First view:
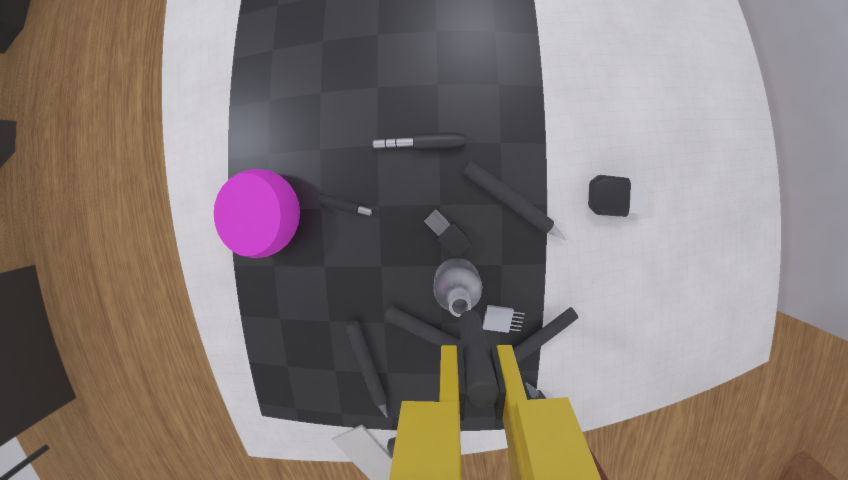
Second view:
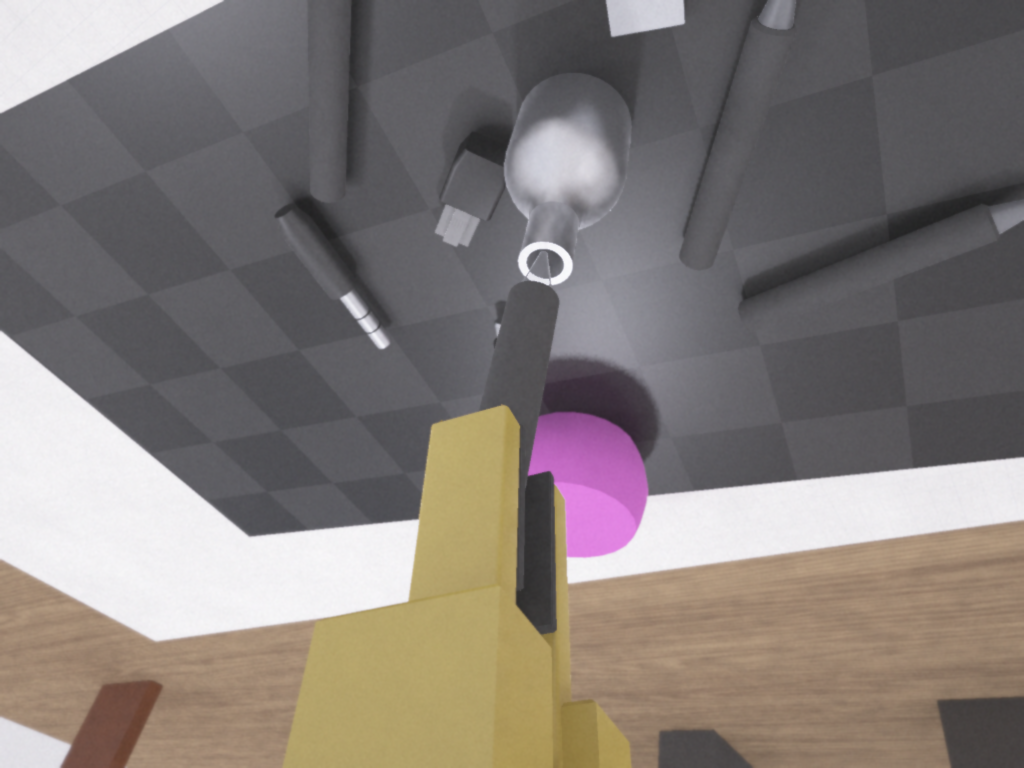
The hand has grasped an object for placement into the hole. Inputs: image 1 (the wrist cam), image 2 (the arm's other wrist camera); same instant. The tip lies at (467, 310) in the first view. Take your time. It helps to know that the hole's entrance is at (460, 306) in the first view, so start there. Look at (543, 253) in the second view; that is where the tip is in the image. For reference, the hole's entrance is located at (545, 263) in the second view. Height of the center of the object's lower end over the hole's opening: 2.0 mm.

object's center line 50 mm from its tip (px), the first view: (474, 346)
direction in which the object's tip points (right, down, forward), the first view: [0.04, -0.14, 0.99]
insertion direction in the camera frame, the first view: [0.04, -0.14, 0.99]
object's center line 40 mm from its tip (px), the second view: (516, 380)
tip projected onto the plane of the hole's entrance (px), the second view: (545, 248)
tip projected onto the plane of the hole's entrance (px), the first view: (467, 309)

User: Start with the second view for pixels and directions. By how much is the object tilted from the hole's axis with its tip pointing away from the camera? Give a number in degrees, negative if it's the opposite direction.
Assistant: 0

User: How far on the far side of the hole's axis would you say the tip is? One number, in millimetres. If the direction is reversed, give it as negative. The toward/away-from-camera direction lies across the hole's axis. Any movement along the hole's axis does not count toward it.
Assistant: -4.5

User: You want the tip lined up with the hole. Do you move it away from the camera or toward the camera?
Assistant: away

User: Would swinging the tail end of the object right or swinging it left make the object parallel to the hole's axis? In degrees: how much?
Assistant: 0°
